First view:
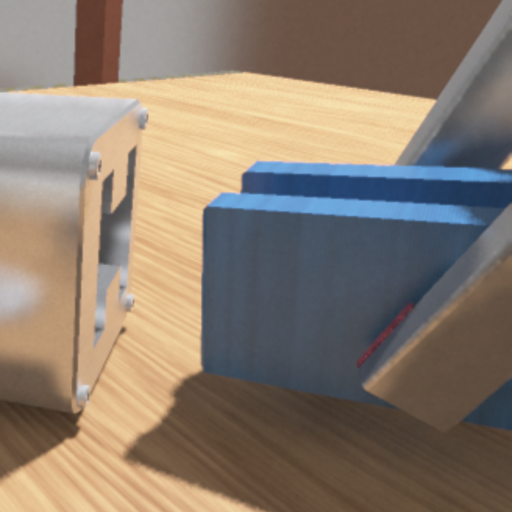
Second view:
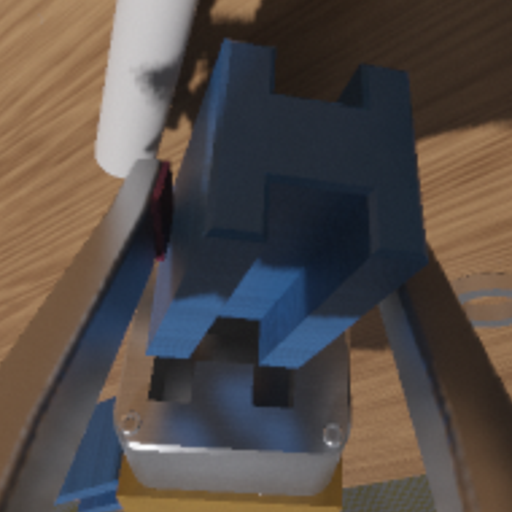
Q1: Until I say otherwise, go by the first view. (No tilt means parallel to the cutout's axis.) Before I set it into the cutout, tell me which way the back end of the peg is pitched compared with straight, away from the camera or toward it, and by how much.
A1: Toward the camera by 13°

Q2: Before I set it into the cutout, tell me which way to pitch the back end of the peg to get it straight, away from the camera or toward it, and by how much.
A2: Away from the camera by 13°

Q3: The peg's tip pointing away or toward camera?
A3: away

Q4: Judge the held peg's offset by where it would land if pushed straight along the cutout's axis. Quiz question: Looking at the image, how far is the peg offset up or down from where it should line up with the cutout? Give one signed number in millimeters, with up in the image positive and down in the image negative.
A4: -1.8 mm

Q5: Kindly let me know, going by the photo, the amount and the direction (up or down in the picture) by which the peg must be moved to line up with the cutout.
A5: Up, 1.8 mm

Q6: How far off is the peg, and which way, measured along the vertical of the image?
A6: 1.8 mm toward the bottom
